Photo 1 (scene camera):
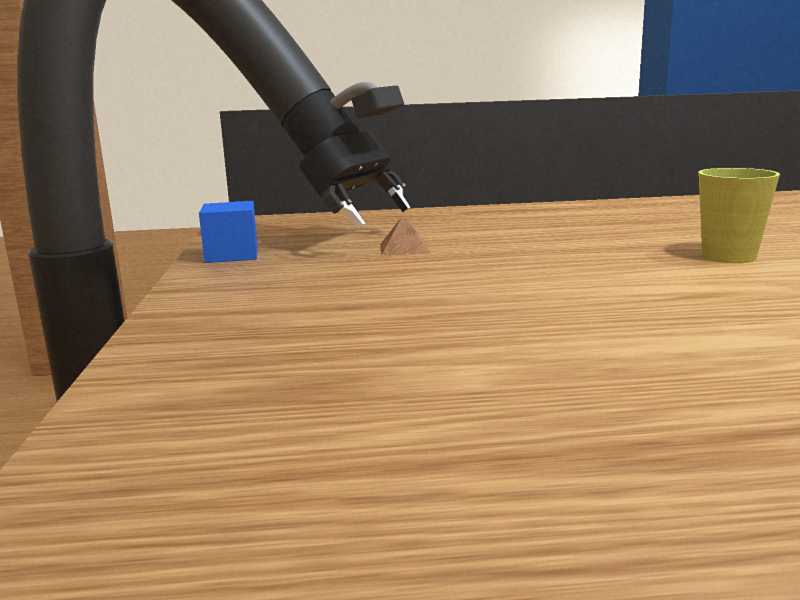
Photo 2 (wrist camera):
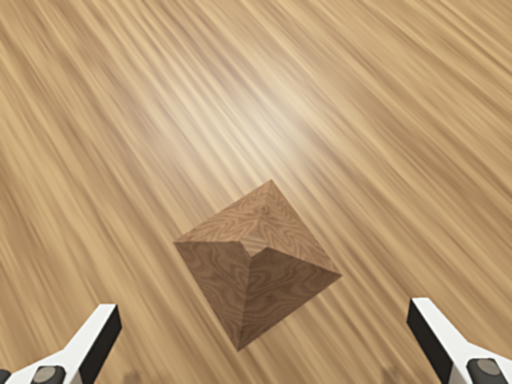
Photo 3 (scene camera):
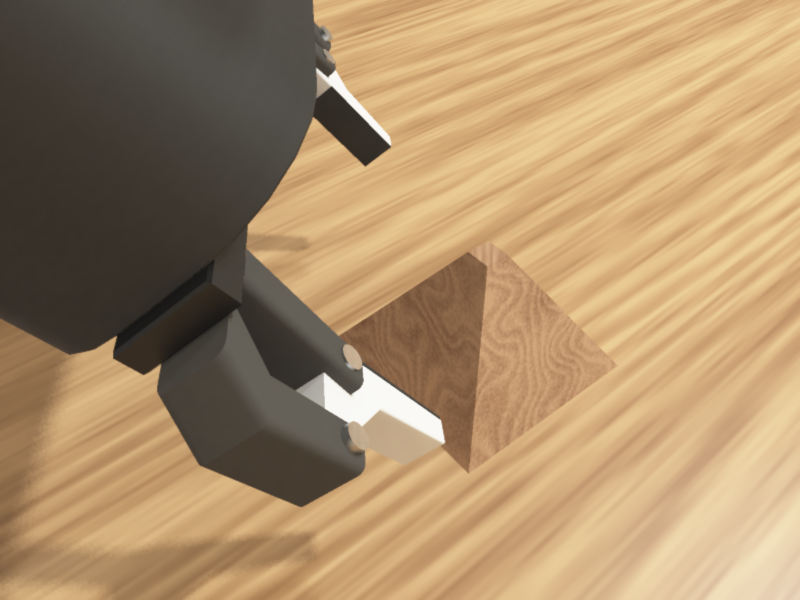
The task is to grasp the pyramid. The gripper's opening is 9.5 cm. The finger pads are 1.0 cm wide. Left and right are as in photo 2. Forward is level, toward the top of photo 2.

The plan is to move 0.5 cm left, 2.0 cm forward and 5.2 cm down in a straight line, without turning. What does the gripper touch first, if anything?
The table
